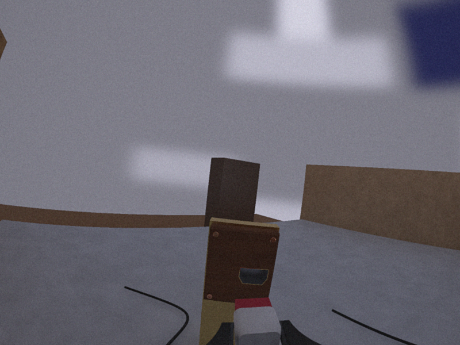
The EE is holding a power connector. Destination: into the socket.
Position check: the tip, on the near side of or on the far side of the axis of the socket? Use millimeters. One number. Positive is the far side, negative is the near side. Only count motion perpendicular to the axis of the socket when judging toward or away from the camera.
5.3

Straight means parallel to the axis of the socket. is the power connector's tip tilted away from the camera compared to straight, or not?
no

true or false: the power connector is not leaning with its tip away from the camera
true

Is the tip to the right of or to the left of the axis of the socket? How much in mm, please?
4.4 mm left

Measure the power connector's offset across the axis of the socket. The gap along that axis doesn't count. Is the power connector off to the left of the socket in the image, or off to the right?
It's off to the left.

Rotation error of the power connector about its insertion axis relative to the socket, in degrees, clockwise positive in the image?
-6.6
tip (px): (251, 306)
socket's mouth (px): (253, 276)
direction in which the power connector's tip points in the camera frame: [-0.03, -0.02, 1.00]
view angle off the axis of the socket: 26.3°
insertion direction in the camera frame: [0.03, 0.02, 1.00]
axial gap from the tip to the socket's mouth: 38.7 mm
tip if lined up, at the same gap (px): (257, 299)
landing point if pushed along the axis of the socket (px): (249, 282)
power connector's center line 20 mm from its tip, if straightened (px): (253, 322)
